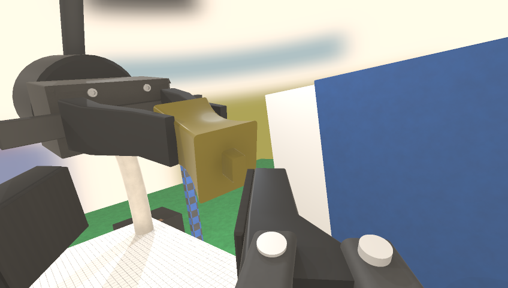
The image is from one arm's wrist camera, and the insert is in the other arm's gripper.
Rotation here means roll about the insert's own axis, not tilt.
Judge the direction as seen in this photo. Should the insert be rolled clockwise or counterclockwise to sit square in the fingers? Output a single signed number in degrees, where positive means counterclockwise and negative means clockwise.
-5
